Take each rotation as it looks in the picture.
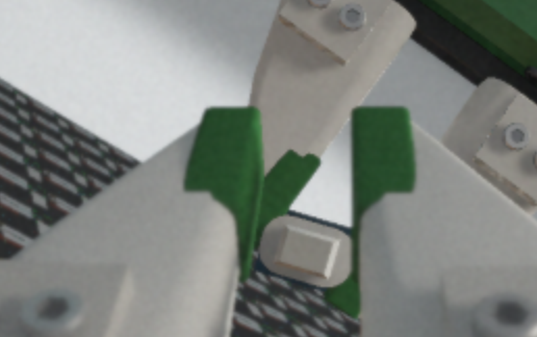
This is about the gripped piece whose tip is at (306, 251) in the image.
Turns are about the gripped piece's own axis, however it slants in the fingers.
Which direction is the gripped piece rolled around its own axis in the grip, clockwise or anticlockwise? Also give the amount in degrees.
20° anticlockwise
